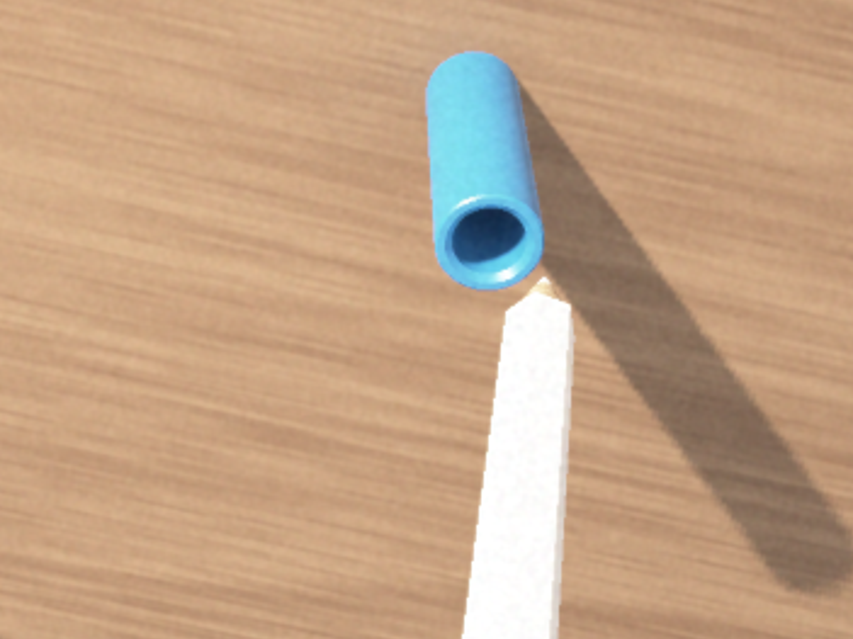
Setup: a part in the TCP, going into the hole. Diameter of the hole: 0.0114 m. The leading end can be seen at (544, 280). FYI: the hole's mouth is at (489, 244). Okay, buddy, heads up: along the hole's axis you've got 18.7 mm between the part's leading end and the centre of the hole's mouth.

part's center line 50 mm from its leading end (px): (527, 457)
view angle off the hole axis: 27 degrees
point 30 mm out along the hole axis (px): (501, 343)
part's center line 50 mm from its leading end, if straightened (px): (578, 482)
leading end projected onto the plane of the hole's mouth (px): (534, 221)
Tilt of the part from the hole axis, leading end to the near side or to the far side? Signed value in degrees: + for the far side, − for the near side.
+5
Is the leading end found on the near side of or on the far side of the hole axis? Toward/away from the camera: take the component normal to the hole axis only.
near side
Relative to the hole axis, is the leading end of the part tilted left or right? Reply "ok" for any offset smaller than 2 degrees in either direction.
right
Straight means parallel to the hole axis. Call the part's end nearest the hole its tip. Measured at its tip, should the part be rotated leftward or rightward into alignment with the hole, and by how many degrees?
Leftward, 6°
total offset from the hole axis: 8 mm
